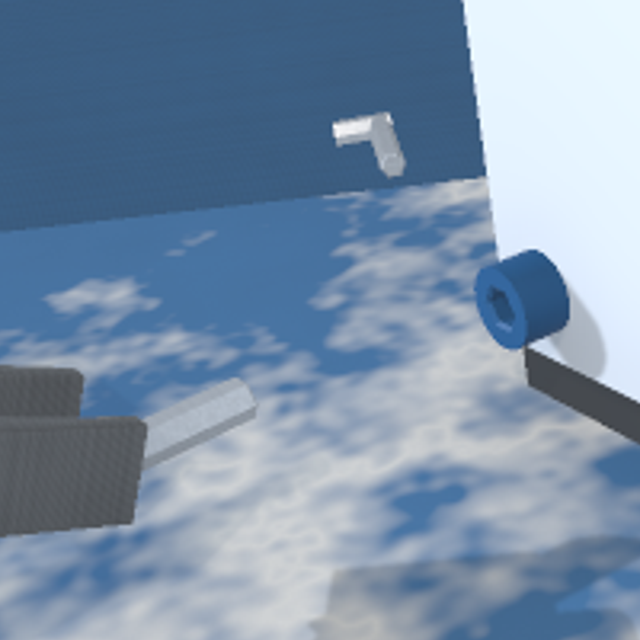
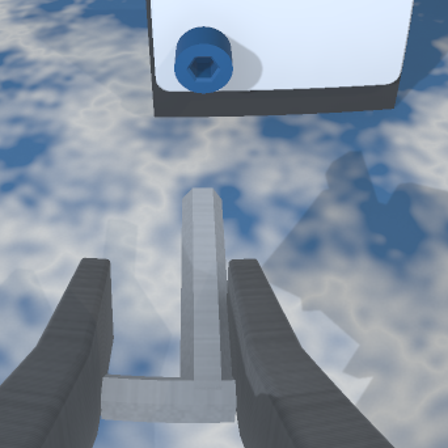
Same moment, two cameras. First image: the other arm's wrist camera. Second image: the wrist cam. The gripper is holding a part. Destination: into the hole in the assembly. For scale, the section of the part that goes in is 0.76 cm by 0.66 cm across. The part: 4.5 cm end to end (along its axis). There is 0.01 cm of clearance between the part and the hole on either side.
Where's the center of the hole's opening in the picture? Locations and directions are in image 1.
(499, 309)
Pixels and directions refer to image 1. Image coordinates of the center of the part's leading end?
(247, 396)
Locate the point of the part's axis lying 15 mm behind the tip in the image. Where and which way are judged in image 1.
(167, 433)
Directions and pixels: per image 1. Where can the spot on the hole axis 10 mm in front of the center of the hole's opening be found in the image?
(455, 327)
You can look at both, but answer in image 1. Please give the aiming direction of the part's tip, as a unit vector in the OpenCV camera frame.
[0.78, -0.43, 0.45]
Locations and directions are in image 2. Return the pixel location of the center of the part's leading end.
(201, 197)
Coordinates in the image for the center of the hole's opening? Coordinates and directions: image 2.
(203, 69)
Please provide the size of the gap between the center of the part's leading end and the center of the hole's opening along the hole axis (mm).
51.9 mm
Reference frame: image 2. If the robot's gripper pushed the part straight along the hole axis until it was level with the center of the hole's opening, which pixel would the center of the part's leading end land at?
(203, 59)
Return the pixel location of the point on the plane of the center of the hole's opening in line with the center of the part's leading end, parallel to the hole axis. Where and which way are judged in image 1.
(497, 293)
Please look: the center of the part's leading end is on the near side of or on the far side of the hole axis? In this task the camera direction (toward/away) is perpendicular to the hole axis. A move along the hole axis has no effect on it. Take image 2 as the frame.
Near side
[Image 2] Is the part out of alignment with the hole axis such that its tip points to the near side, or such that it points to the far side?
Near side
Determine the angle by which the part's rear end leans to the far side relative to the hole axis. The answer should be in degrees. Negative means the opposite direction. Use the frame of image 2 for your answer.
1.8
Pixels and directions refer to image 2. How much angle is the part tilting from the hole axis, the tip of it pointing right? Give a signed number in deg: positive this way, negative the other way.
-1.9
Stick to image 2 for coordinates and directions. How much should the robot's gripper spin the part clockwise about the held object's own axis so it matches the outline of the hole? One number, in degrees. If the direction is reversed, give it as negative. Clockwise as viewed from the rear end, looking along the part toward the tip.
-2.9
